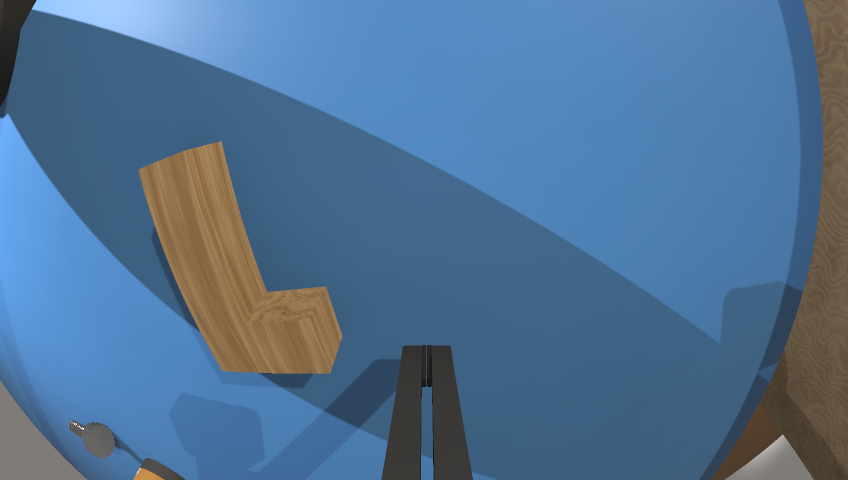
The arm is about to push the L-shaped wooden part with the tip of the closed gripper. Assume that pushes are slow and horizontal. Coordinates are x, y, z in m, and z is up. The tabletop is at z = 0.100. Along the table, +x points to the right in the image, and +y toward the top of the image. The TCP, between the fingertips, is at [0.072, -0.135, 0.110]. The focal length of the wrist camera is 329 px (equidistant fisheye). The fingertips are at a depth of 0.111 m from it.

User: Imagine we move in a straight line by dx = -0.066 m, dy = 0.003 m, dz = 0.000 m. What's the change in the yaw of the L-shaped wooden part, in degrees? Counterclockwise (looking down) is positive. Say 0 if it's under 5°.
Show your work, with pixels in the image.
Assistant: The push goes from [426, 349] to [253, 332].
In the image, it goes mostly left.
The center of mass is at [232, 281].
The push's line passes below the center of mass.
Pushing left, below the center of mass, turns it clockwise.
Answer: -30
